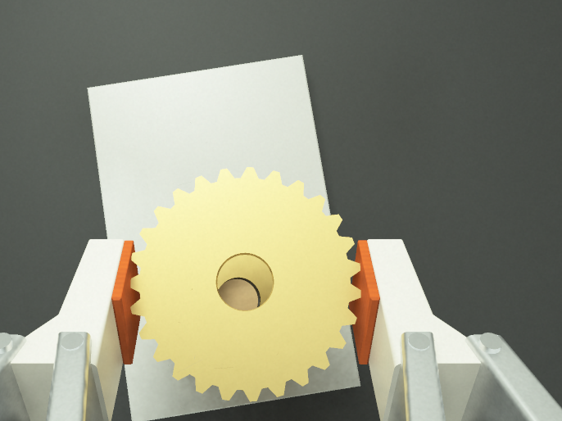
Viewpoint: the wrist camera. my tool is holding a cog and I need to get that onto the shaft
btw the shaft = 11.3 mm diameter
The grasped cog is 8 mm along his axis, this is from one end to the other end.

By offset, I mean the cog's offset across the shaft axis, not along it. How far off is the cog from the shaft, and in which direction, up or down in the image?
4.7 mm up

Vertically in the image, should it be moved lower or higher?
Lower

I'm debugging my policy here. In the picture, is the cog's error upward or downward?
Upward

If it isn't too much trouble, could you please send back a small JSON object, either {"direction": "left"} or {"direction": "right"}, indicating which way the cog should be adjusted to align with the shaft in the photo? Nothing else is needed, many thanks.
{"direction": "left"}
